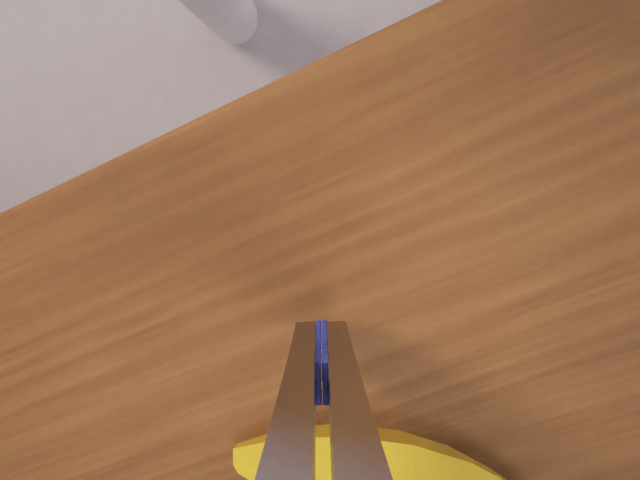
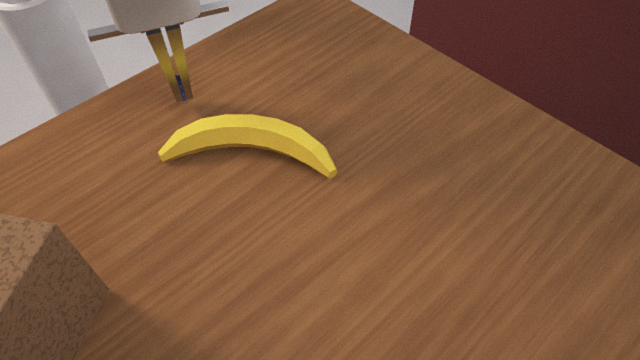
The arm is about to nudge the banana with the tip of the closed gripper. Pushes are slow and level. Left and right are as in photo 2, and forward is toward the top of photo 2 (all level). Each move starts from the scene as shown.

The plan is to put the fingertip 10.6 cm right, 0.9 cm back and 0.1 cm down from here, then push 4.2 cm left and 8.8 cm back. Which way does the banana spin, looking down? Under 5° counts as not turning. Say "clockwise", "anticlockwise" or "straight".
clockwise

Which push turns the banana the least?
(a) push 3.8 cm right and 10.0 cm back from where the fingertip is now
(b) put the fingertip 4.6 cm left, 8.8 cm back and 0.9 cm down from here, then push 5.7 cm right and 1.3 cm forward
(b)

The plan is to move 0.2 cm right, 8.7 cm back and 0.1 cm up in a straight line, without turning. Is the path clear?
No
